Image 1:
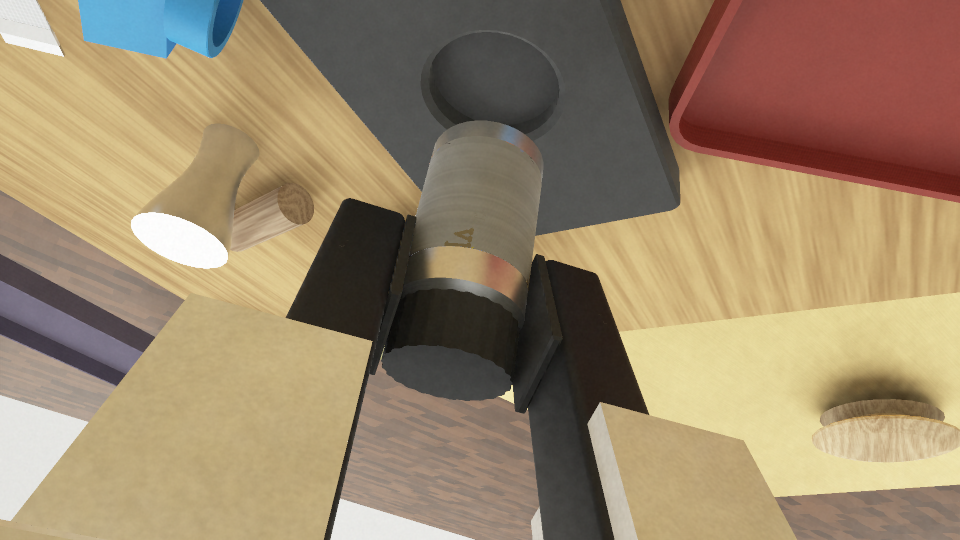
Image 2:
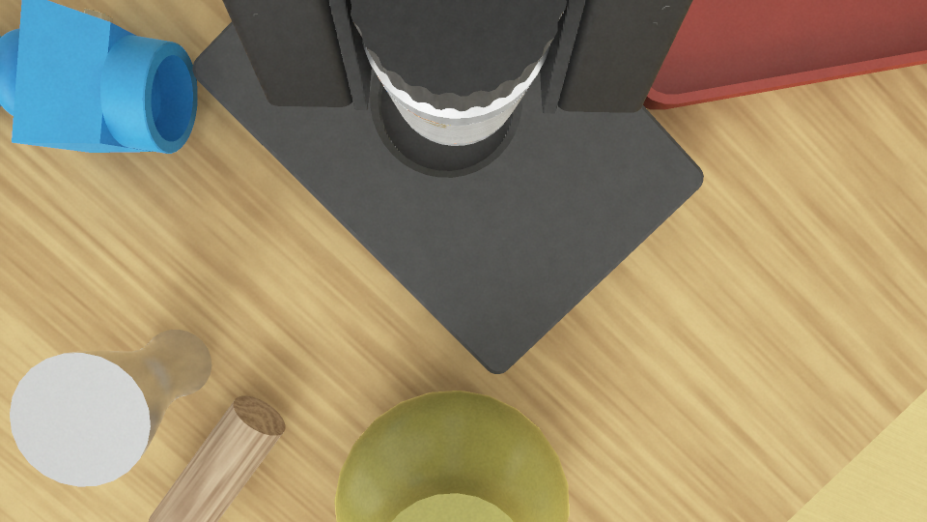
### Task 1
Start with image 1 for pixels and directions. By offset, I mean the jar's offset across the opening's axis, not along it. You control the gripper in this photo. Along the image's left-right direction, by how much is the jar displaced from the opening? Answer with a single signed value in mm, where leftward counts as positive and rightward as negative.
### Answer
-2.4 mm
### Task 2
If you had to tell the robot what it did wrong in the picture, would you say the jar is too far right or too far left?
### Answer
I'd say it's too far right.
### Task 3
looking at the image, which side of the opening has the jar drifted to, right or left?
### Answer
right
